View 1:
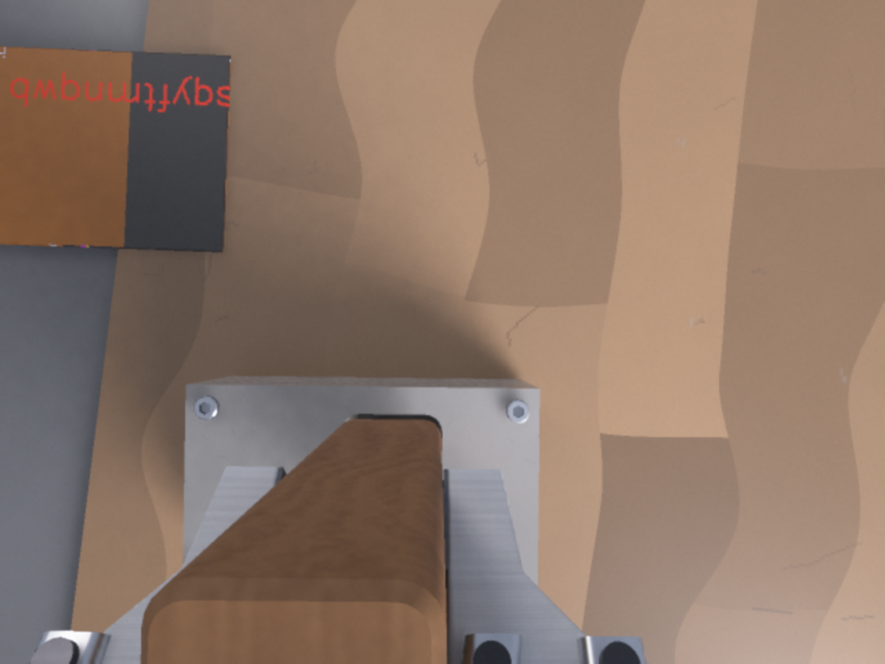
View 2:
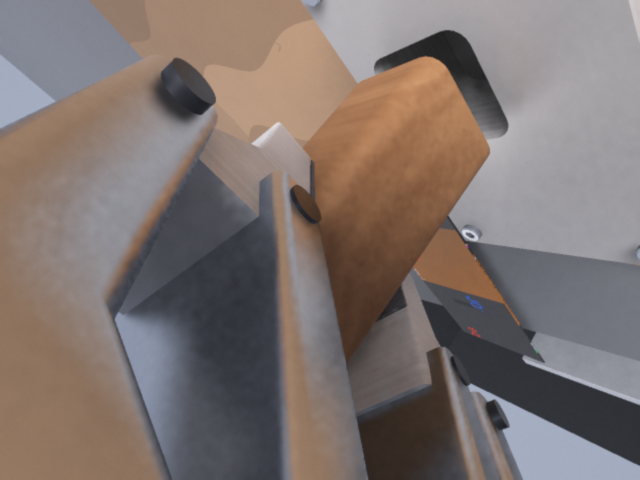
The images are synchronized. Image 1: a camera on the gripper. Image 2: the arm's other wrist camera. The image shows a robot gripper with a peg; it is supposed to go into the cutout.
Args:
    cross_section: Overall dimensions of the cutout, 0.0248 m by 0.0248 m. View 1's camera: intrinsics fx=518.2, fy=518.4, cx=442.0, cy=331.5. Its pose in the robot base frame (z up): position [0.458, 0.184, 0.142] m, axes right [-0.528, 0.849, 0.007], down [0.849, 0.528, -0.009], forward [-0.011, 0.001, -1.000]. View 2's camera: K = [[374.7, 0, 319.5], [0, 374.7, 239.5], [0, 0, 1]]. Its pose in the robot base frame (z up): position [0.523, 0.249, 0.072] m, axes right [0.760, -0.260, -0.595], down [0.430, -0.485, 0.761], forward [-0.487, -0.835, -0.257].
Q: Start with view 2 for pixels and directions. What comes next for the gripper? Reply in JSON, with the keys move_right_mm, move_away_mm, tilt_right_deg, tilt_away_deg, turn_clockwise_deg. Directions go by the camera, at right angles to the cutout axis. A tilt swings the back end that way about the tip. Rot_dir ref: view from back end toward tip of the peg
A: {"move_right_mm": 0.0, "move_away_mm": 0.0, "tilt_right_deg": 0, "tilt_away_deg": 0, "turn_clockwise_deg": 0}
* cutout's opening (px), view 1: [391, 464]
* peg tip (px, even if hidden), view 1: [389, 470]
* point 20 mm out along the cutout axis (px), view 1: [382, 488]
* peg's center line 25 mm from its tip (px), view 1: [376, 505]
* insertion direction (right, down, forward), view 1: [-0.01, 0.01, 1.00]
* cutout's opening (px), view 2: [436, 97]
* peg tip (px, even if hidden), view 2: [422, 116]
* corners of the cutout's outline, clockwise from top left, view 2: [367, 64], [459, 22], [515, 136], [421, 147]
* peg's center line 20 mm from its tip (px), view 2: [367, 186]
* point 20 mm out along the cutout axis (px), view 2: [384, 165]
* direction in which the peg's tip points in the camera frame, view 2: [0.60, -0.76, 0.26]
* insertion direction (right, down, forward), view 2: [0.60, -0.76, 0.26]
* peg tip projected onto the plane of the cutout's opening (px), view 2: [436, 97]
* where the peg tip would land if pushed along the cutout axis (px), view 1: [391, 464]
